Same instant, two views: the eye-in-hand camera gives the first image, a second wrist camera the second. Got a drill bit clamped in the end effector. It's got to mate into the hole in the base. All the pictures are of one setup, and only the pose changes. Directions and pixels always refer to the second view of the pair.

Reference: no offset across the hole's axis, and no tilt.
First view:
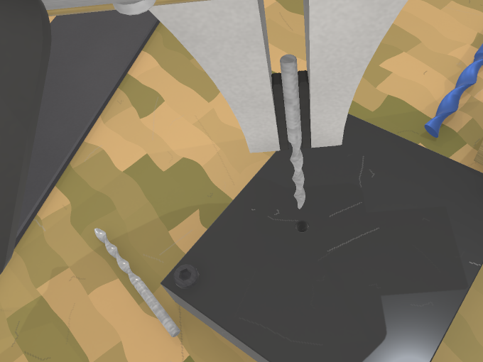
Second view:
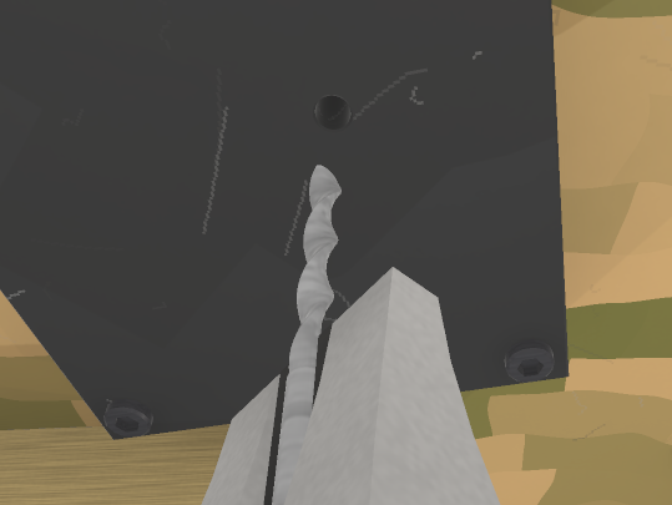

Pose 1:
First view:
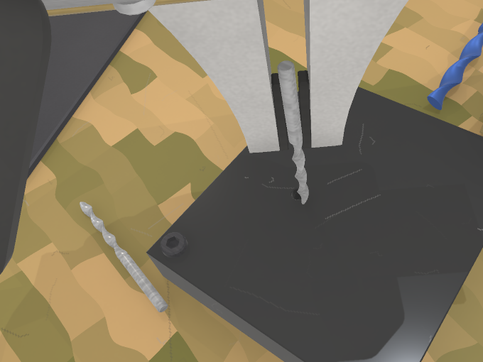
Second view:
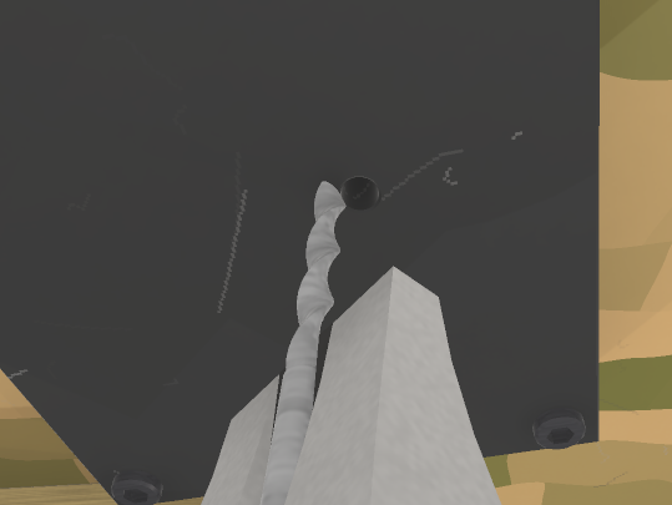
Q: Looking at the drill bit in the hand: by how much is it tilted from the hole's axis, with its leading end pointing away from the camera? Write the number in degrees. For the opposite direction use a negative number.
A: 5

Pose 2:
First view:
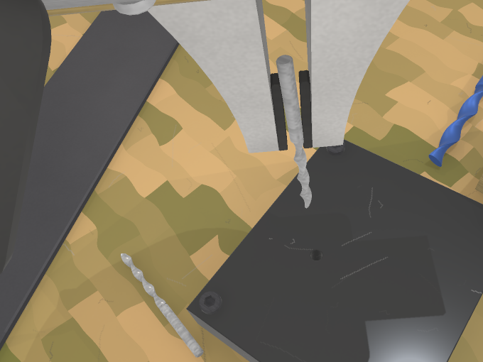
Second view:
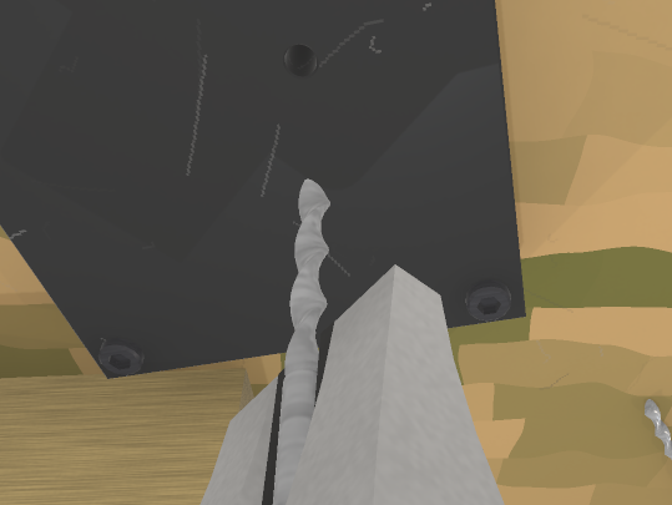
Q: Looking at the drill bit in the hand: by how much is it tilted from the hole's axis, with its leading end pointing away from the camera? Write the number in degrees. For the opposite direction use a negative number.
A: 3

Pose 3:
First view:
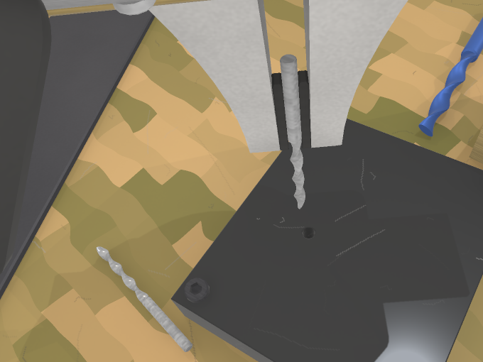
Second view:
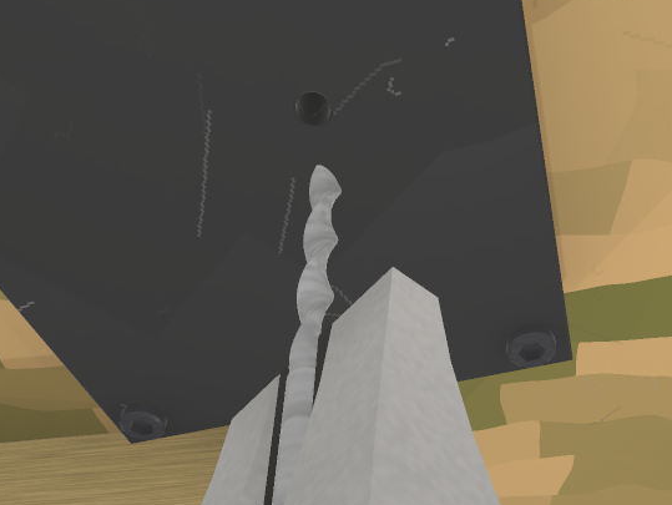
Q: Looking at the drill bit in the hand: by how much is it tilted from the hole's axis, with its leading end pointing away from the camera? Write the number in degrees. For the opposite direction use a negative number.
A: 0
